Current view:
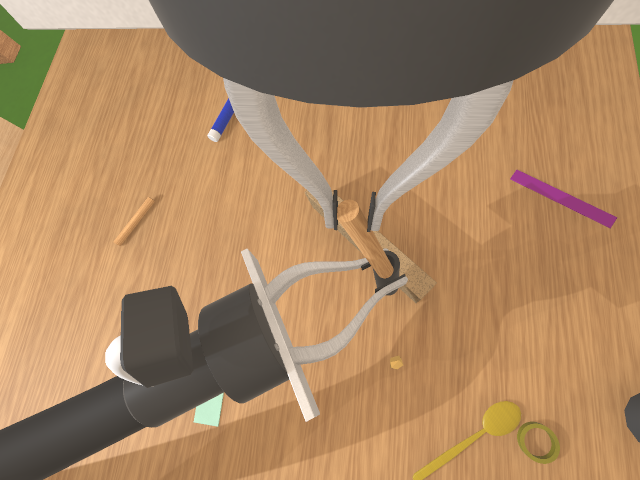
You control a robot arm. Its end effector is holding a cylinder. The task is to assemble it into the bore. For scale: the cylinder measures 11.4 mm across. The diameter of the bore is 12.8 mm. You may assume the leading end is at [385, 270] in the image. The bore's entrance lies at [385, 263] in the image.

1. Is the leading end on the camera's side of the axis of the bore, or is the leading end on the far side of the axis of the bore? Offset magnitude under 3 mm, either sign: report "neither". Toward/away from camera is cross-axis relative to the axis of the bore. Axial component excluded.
Camera's side
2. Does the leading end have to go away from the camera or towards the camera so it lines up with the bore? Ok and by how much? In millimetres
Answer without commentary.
Away, 6.0 mm
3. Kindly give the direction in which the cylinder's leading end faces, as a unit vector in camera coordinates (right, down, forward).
[0.38, 0.38, 0.84]
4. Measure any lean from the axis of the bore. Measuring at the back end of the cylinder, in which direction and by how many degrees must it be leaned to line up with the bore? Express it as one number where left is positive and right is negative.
-10°
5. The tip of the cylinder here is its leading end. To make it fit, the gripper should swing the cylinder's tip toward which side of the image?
Left
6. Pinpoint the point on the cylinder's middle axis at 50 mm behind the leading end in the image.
[366, 241]
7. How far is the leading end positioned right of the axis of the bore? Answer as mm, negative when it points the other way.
-1.0
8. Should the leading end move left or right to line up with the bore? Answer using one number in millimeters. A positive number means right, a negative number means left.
+1.0
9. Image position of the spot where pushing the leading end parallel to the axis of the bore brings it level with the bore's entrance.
[385, 271]
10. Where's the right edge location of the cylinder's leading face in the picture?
[393, 269]
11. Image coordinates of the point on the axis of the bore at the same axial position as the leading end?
[385, 262]
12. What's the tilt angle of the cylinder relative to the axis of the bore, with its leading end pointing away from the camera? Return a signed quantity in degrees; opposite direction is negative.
-1
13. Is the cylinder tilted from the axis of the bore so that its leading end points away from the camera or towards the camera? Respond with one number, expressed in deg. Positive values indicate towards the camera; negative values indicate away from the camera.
+1
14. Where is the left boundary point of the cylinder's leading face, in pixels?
[376, 271]
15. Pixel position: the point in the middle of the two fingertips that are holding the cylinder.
[352, 224]
